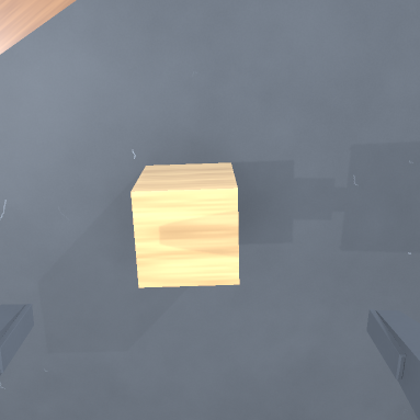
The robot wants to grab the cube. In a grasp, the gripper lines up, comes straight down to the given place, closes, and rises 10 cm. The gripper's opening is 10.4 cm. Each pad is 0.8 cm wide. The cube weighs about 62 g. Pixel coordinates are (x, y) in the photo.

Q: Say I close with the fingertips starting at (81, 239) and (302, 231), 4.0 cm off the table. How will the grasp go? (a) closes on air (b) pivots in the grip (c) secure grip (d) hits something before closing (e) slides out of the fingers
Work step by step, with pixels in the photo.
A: Way in: clear.
The fingers overlap it by 0.7 cm from their tips.
Width at the pads: 4.6 cm
Once gripped, the pads press on it head-on.
Weight: about 62 g
Center of mass: (188, 220), 0.1 cm horizontally from the middle of where it's gripped
The pads can hold that.
Answer: c
